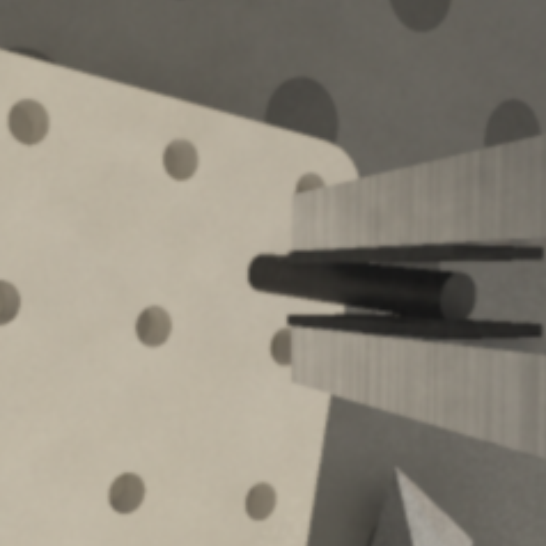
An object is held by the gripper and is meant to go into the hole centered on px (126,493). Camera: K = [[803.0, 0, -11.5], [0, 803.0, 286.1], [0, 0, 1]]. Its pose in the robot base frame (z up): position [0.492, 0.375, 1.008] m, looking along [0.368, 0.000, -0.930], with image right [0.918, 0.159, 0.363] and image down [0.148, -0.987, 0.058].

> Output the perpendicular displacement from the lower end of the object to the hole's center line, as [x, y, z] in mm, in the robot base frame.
[-7.8, -37.8, 0.0]
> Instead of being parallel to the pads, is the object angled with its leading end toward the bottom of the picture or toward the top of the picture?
Up
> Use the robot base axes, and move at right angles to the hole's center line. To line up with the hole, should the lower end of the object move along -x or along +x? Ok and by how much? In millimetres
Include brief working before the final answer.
Move toward the bottom of the picture ≈ 38.5 mm, along [-0.13, -0.99, 0.00]
Move to the far side ≈ -2.7 mm, along [0.99, -0.13, 0.00]
x: 38.5 × -0.13 + -2.7 × 0.99 = -7.7 mm
Answer: -x, 7.7 mm
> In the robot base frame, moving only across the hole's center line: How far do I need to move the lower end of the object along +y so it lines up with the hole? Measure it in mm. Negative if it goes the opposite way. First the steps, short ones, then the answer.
Move toward the bottom of the picture ≈ 38.5 mm, along [-0.13, -0.99, 0.00]
Move to the far side ≈ -2.7 mm, along [0.99, -0.13, 0.00]
y: 38.5 × -0.99 + -2.7 × -0.13 = -37.8 mm
Answer: -37.8
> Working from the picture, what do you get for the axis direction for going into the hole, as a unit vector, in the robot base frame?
[0.00, 0.00, -1.00]
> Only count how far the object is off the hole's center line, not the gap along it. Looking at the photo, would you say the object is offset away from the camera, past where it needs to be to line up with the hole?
Yes
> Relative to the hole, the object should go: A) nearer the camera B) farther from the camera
A
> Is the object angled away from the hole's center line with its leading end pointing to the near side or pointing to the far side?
Near side
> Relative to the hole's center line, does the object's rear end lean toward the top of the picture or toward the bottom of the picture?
Down
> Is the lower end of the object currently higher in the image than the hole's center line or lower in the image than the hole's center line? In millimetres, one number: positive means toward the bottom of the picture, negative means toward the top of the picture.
-38.5
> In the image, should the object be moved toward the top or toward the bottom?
Bottom
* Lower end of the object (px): [262, 272]
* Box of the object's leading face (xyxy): [247, 253, 278, 292]
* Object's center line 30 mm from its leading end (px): [448, 296]
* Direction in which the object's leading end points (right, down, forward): [-0.39, -0.11, 0.91]
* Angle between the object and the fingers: 6 degrees
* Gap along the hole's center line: 14.1 mm
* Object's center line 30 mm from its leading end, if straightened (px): [443, 283]
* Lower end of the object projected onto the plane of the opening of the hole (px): [204, 269]
